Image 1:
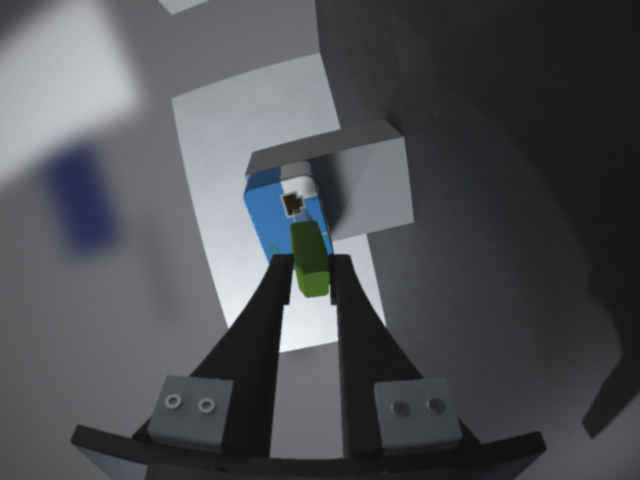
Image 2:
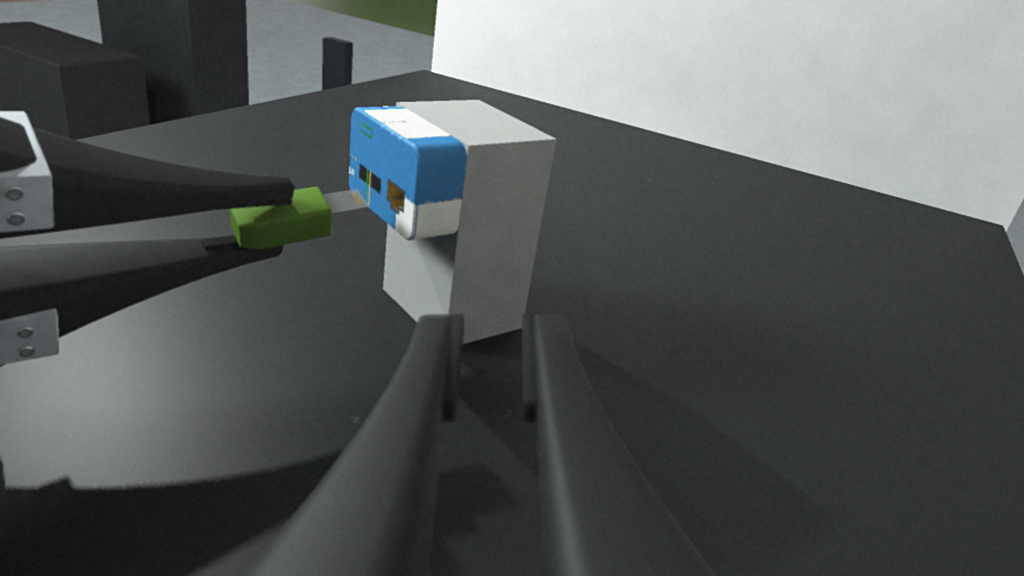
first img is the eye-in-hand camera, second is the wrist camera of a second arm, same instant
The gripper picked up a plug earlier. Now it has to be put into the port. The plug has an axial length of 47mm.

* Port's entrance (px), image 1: (291, 204)
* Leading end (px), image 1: (299, 218)
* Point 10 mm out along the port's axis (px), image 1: (291, 213)
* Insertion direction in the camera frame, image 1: [-0.07, -0.54, 0.84]
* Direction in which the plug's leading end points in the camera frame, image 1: [-0.18, -0.58, 0.79]
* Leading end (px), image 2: (363, 204)
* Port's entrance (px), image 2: (395, 195)
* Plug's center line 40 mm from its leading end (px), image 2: (256, 222)
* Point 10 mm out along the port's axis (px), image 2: (372, 198)
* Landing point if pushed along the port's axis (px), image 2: (392, 200)
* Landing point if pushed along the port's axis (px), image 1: (299, 207)
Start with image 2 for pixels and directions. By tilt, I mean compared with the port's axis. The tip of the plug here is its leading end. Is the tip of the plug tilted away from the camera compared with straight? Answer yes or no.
no
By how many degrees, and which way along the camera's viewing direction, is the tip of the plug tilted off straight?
7° toward the camera
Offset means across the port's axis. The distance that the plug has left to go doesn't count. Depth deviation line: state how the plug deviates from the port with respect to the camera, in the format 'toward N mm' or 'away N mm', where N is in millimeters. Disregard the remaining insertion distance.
away 3.7 mm
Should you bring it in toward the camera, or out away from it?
In toward the camera
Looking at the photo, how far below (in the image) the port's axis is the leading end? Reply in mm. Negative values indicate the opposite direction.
+1.9
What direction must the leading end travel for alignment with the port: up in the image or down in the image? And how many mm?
Up, 1.9 mm
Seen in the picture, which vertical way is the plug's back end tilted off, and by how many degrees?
Down, 3°
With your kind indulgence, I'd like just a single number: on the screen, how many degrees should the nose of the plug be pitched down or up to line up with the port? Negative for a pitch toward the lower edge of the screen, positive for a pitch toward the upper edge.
-3°
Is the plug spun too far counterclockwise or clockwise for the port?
Clockwise
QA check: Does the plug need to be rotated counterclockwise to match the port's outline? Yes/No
Yes
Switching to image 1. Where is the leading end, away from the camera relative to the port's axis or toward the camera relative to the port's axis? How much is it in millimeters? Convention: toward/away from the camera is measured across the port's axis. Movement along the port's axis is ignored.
Away, 1.7 mm
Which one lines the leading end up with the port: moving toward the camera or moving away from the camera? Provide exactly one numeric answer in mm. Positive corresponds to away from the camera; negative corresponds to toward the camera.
-1.7
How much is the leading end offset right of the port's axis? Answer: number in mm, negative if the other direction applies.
+3.8
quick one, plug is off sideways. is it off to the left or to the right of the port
to the right
